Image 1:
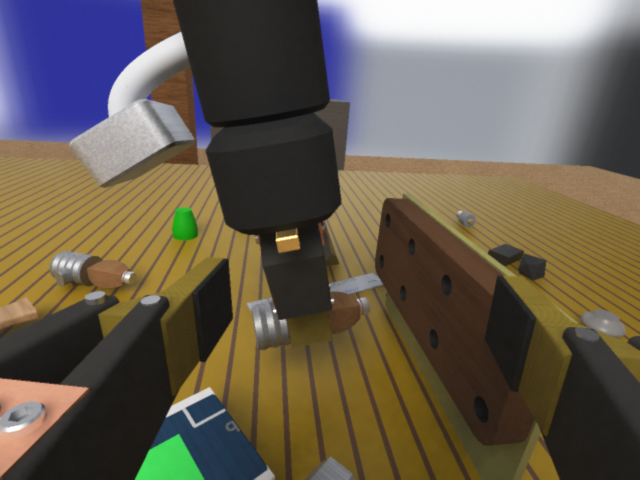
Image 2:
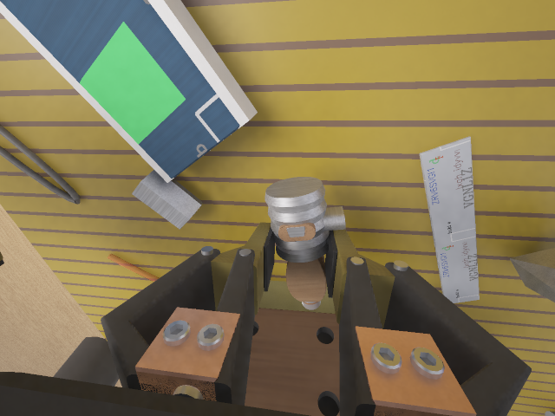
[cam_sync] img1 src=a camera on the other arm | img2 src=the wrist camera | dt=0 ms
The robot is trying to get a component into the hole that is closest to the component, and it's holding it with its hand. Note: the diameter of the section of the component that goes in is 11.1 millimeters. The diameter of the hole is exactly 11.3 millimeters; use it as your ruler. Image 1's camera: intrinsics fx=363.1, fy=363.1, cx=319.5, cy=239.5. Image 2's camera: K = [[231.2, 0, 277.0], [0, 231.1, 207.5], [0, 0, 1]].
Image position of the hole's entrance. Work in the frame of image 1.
(403, 293)
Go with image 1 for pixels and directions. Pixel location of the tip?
(366, 305)
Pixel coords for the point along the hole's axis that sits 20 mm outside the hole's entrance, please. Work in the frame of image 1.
(375, 294)
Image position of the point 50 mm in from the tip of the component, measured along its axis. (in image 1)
(294, 320)
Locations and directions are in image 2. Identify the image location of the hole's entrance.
(325, 335)
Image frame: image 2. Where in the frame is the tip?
(311, 302)
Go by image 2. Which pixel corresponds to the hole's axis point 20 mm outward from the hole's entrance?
(327, 316)
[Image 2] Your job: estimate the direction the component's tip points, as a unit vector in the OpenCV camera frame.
[0.17, 0.89, 0.42]
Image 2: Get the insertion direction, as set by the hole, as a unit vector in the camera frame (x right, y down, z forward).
[0.05, 0.85, 0.53]
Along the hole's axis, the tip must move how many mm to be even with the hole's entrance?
29 mm
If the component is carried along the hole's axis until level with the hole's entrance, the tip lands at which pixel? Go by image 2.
(310, 329)
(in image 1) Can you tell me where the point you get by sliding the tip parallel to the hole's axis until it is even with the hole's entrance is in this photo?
(407, 304)
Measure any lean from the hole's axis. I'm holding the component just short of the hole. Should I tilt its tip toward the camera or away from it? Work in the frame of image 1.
Toward the camera.
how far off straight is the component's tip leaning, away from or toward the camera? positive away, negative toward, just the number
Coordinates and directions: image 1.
+3.4°
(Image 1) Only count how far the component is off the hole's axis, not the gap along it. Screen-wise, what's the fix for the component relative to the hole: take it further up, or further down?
Take it further up on the screen.
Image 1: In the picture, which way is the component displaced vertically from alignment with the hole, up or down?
Down
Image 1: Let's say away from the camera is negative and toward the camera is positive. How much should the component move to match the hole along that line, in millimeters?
-7 mm
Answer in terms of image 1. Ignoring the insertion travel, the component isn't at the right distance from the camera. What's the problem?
It's too close to the camera.
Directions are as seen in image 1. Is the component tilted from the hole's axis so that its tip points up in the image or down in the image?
up
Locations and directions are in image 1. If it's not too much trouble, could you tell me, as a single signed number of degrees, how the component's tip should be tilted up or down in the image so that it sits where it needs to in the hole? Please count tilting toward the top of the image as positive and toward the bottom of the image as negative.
-9.1°
